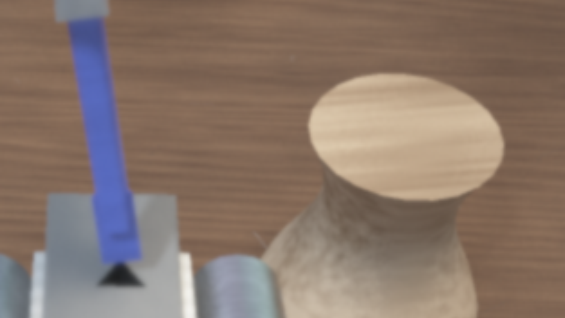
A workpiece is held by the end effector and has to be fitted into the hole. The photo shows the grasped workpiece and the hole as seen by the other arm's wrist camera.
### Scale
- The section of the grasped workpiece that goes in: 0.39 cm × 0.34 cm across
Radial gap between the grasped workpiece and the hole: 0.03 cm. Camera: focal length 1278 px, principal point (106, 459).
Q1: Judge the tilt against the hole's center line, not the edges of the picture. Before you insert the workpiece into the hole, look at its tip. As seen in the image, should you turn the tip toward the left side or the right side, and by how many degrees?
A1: The left side, 9 degrees
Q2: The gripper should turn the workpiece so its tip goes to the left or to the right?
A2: So the tip goes to the left.
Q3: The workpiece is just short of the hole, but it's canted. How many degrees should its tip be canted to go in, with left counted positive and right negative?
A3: +9°
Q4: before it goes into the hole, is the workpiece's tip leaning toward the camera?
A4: yes
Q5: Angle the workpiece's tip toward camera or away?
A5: away
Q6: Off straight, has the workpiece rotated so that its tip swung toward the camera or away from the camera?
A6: Toward the camera
